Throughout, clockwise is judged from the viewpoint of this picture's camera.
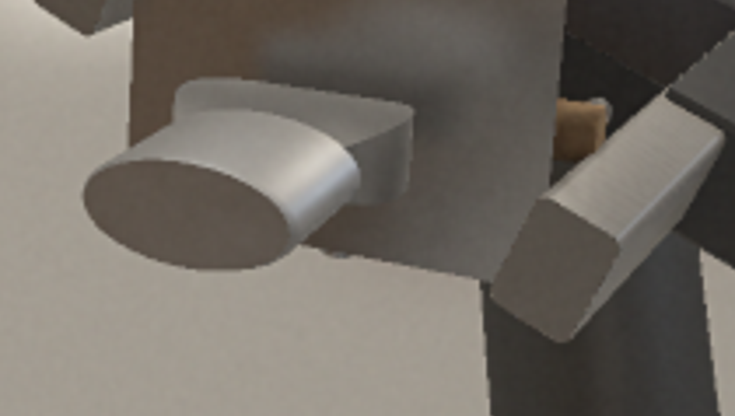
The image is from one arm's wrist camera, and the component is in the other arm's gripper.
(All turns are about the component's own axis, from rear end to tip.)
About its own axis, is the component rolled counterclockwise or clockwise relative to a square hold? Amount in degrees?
22° counterclockwise
